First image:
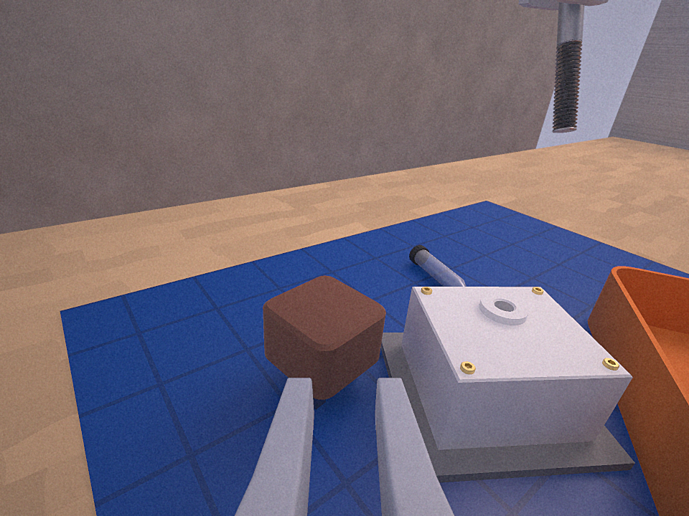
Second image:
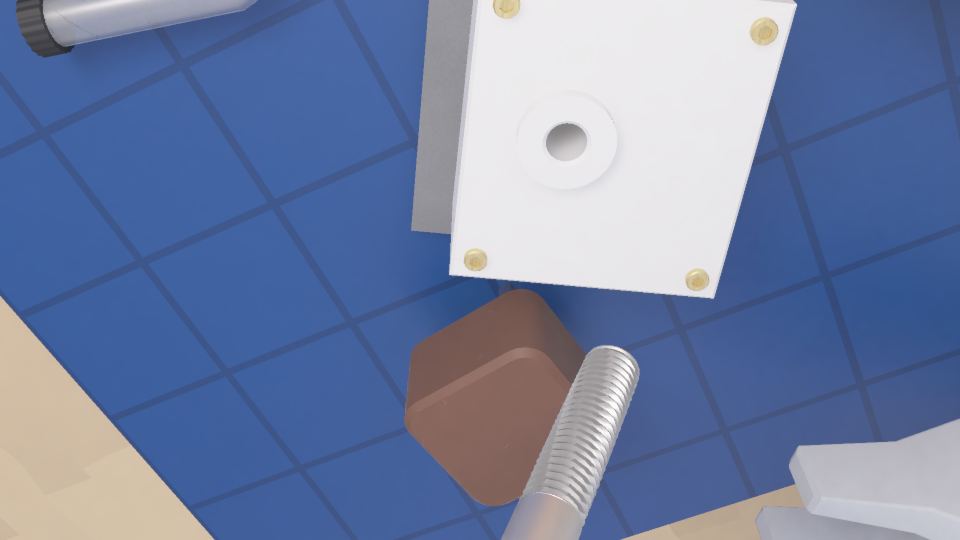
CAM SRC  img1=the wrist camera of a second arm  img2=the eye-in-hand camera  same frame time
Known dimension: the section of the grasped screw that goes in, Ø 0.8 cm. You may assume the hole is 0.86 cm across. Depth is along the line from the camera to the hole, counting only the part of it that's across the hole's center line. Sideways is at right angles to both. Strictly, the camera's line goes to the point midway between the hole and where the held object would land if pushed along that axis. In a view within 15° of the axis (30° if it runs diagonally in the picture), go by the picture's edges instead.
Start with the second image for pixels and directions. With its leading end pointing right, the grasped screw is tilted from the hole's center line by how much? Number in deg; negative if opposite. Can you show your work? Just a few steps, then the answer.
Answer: Leading end at x=612, y=367
30 mm back along its center line: x=546, y=523
If it were straight, that would be at x=645, y=534
The difference has a component of 95.4 px left
At about 9.03 px/mm, that's 95.4 / 9.03 = 10.6 mm
Its rear end leans asin(10.6 / 30) = 21° that way, so its leading end points right
=> 21
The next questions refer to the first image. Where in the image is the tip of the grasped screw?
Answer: x=564, y=131
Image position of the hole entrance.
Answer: x=504, y=304
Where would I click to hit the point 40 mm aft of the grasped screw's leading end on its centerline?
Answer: x=571, y=10
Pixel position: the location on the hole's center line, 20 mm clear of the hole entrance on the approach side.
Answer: x=517, y=266
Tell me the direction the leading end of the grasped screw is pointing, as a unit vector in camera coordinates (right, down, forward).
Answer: [0.02, 0.99, 0.14]
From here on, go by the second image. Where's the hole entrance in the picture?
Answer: x=566, y=144
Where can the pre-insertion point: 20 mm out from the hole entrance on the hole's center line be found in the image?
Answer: x=575, y=187
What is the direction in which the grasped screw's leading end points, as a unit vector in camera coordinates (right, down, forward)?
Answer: [0.36, -0.50, 0.79]
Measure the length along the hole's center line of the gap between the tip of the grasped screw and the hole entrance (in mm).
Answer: 76.1 mm
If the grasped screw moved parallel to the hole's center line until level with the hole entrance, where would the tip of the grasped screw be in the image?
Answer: x=567, y=140
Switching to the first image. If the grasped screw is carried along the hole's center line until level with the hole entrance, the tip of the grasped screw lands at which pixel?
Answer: x=505, y=304
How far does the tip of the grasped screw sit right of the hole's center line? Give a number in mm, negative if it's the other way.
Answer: 0.5
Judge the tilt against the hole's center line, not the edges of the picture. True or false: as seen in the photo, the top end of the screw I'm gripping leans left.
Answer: True
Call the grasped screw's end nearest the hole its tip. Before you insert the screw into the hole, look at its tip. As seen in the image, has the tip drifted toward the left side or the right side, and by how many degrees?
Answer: The right side, 14 degrees
